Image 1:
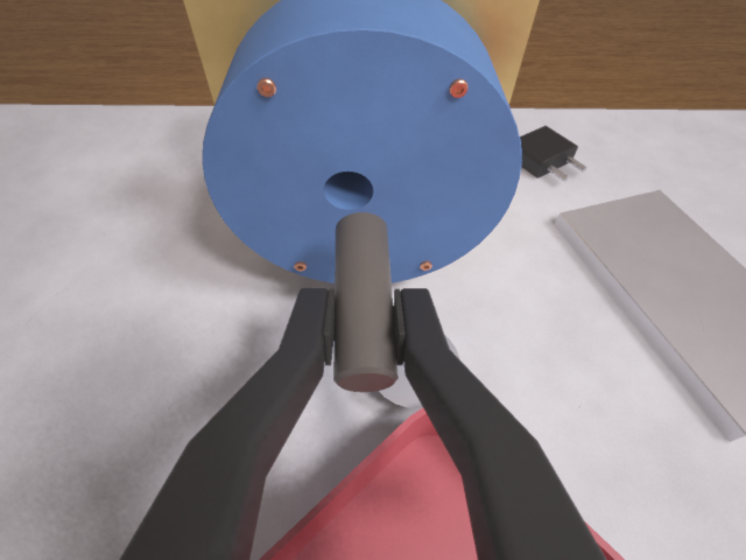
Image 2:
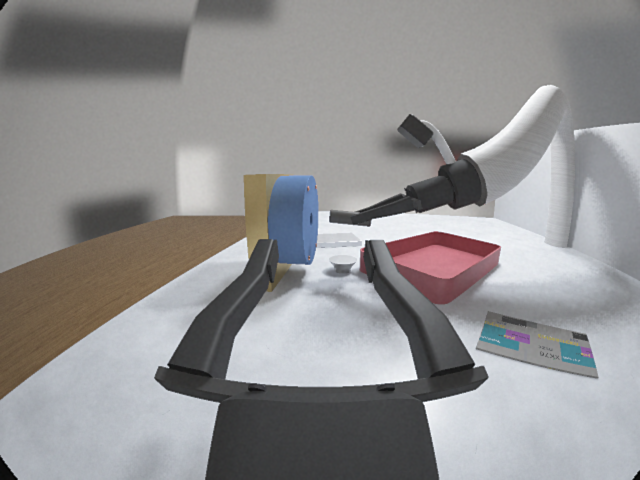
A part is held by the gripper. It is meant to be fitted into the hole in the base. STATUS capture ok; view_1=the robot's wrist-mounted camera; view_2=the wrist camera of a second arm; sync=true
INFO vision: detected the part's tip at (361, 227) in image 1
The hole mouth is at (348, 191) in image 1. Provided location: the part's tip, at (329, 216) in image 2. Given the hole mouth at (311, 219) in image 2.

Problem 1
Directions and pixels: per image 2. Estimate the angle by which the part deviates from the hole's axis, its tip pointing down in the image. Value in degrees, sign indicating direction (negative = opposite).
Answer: -4
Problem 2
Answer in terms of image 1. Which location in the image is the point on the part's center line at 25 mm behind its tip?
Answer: (363, 287)
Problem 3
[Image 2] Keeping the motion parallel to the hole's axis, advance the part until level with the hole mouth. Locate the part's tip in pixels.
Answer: (311, 215)
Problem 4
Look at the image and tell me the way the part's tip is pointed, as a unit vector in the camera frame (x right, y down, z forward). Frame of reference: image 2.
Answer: [-0.99, -0.10, 0.08]
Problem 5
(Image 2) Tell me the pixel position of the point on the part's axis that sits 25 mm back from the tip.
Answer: (348, 218)
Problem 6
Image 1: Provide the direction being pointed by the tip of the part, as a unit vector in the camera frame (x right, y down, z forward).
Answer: [-0.04, -0.84, 0.55]
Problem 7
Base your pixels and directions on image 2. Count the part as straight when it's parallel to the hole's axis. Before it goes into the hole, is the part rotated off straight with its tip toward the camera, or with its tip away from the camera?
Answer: It's rotated with its tip toward the camera.
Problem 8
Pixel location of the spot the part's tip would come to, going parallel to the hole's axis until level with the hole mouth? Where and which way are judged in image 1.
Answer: (361, 182)
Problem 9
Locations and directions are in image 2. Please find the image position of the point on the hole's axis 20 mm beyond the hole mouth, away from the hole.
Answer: (326, 220)
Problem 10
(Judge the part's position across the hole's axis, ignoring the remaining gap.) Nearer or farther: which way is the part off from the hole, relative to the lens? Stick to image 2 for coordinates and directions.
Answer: Farther
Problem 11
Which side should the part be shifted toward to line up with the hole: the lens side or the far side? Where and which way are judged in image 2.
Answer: the lens side
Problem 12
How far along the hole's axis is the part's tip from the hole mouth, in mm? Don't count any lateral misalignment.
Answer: 24.3 mm
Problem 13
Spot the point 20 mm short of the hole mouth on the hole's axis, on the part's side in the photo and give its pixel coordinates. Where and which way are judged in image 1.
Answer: (347, 227)
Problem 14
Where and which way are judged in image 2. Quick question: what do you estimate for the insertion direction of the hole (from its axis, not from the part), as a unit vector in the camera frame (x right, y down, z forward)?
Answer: [-0.99, -0.03, 0.12]
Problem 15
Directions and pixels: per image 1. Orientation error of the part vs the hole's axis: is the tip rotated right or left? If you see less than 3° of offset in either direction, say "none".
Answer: none
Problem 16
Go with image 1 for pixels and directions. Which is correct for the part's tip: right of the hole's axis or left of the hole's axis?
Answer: right
